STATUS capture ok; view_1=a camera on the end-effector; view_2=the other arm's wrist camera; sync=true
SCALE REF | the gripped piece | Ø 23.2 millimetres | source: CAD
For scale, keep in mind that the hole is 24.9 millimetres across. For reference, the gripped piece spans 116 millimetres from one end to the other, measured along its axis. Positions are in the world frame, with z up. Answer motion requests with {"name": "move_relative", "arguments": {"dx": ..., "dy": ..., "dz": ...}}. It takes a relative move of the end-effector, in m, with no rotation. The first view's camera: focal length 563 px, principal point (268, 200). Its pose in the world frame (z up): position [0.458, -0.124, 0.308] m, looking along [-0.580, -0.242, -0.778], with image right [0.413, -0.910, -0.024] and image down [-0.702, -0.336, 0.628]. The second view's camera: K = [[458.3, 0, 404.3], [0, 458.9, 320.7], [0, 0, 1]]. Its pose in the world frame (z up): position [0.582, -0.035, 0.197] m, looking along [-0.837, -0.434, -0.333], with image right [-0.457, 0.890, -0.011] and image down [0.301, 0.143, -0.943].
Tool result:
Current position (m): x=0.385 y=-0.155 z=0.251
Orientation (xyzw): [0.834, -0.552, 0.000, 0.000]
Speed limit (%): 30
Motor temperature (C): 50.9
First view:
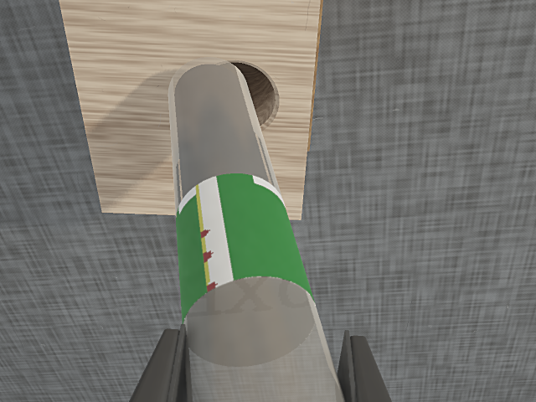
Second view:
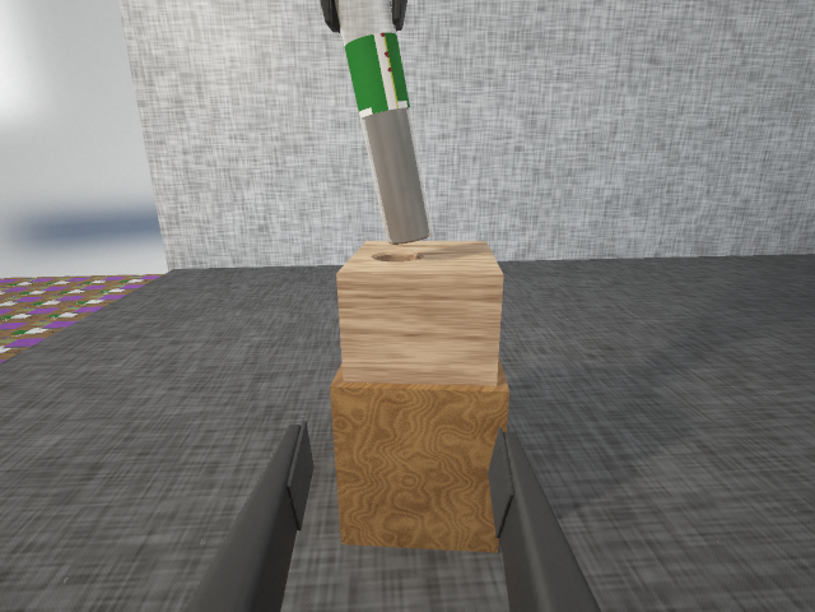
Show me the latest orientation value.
[0.834, -0.552, 0.000, 0.000]
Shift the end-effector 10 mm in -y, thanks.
{"name": "move_relative", "arguments": {"dx": 0.000, "dy": -0.010, "dz": 0.000}}
